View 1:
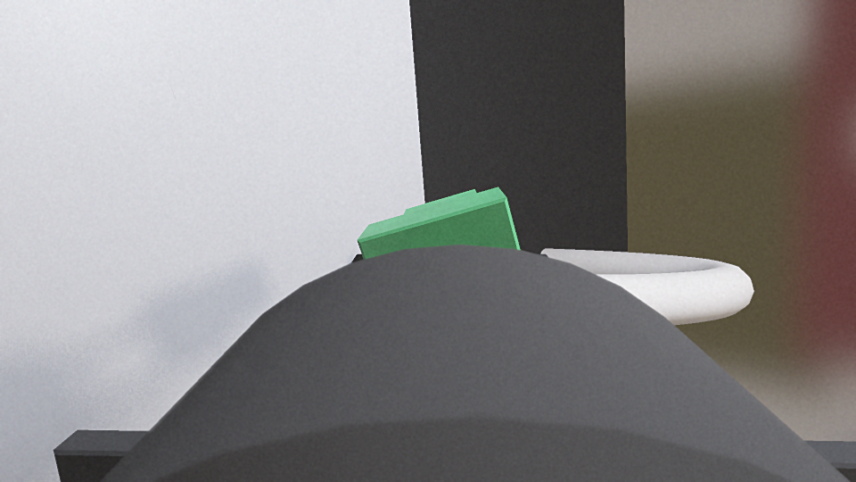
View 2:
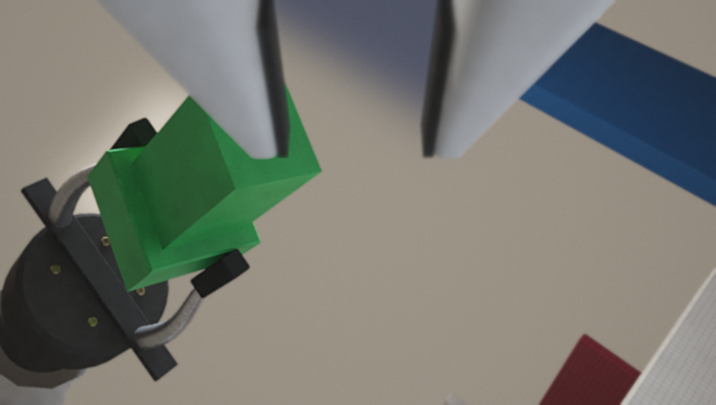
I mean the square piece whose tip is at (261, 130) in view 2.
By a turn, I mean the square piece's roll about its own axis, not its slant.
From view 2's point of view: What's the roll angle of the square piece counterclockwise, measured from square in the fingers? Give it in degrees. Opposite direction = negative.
-16.0
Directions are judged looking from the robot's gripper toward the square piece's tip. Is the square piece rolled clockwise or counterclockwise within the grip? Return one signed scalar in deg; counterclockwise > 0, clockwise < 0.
+16.0
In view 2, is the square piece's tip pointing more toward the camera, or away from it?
toward
